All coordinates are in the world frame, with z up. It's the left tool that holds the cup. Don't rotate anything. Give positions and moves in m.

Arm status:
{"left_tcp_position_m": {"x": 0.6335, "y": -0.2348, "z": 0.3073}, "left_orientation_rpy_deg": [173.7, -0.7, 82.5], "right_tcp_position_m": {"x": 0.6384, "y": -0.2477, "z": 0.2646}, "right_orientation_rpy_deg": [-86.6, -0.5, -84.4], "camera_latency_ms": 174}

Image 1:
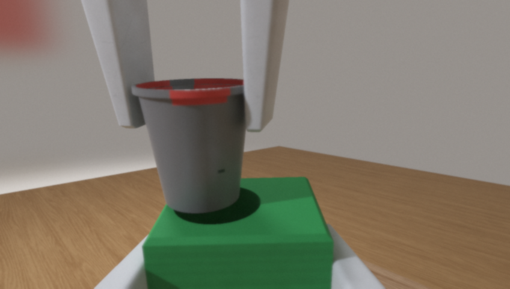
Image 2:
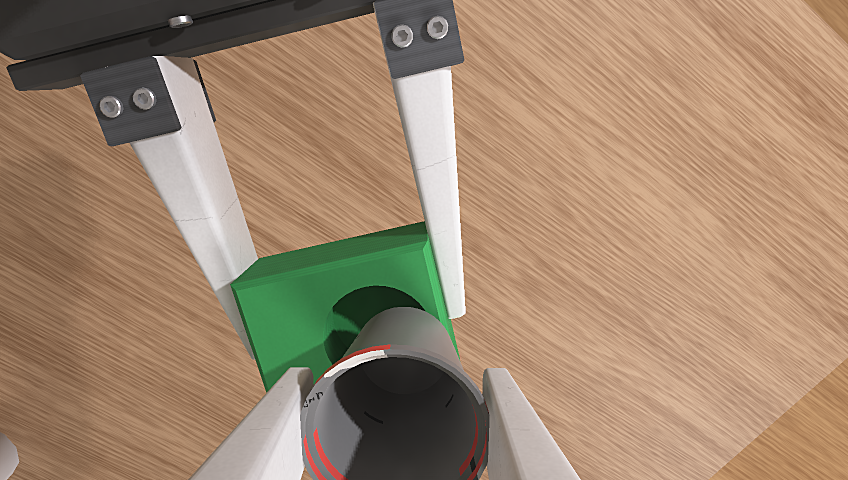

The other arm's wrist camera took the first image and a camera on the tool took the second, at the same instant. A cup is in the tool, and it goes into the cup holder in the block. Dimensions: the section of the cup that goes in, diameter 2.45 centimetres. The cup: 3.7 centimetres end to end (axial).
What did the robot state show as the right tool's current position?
{"x": 0.6384, "y": -0.2477, "z": 0.2646}
